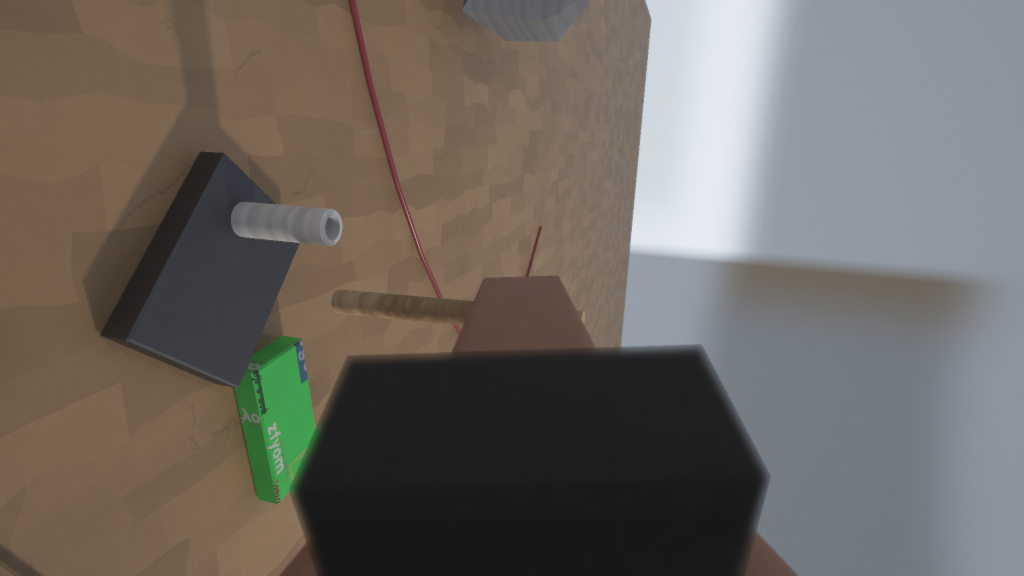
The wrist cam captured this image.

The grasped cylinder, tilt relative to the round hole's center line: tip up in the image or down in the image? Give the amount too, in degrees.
Down, 2°
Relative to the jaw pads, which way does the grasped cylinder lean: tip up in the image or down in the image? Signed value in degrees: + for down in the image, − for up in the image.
+2
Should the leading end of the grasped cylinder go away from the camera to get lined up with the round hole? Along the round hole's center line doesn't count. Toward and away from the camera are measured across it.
No
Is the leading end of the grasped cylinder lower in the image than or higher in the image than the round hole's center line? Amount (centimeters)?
Lower, 1.63 cm
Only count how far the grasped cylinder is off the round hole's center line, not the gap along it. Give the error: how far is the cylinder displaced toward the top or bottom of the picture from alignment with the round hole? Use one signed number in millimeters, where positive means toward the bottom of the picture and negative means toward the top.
+16.3 mm
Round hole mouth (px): (332, 227)
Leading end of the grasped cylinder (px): (338, 301)
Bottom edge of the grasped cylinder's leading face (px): (337, 312)
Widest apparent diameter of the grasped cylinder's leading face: 24 px
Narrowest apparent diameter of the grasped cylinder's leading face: 14 px
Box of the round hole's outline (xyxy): [325, 215, 340, 240]
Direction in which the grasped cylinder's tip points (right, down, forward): [-0.96, -0.08, 0.28]
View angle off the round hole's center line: 56°
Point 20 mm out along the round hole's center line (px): (413, 235)
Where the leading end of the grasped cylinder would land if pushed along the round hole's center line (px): (331, 300)
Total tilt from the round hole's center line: 2°
